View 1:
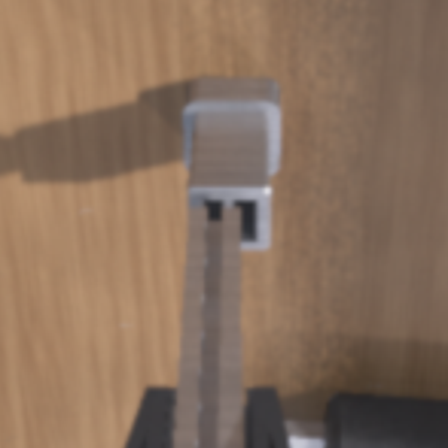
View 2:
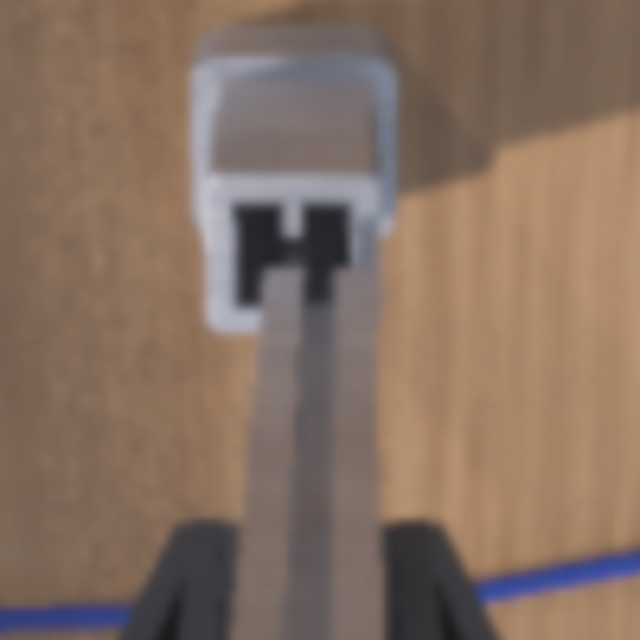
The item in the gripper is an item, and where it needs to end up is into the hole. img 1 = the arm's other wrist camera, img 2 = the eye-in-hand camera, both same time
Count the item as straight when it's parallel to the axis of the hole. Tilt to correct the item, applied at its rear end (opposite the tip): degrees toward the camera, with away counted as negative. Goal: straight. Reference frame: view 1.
3°

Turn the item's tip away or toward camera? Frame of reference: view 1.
away

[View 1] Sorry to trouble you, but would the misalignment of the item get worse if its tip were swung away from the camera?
No

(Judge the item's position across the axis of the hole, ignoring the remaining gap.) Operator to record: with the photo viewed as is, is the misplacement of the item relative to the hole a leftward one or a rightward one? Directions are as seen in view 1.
Leftward

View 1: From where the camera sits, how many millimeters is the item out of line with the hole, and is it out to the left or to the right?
2.1 mm, to the left

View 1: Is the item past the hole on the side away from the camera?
No

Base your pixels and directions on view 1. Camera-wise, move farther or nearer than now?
Farther

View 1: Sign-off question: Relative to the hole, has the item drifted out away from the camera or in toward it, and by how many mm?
In toward the camera, 2.9 mm
